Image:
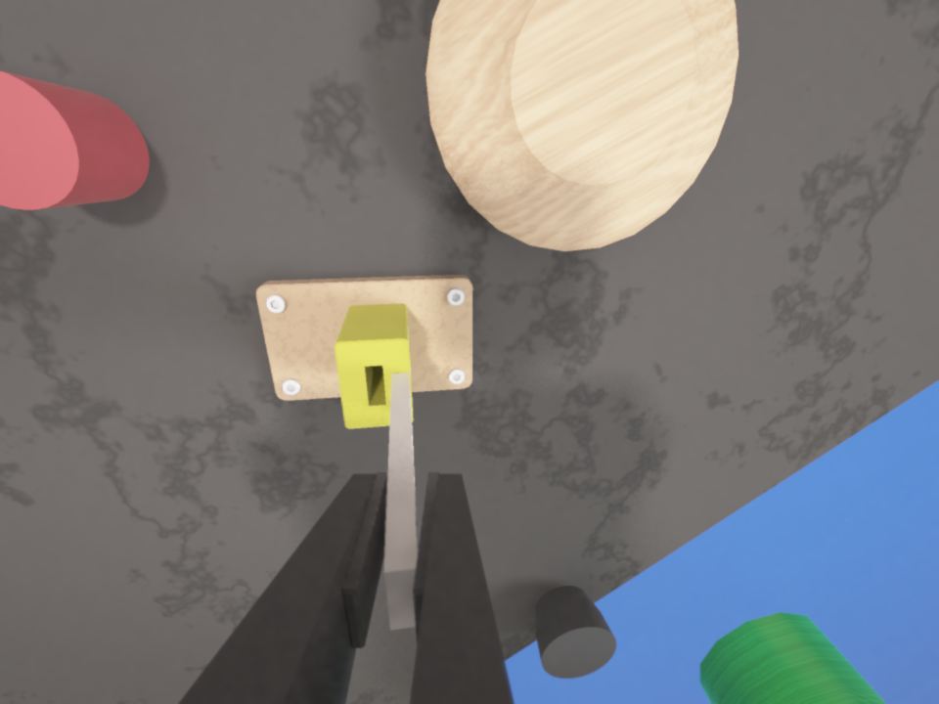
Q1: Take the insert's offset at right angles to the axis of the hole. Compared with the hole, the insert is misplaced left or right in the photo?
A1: Right

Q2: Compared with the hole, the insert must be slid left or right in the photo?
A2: Left

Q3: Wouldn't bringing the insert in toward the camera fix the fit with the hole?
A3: Yes

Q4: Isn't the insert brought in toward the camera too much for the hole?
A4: No

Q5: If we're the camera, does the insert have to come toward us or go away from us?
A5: toward us
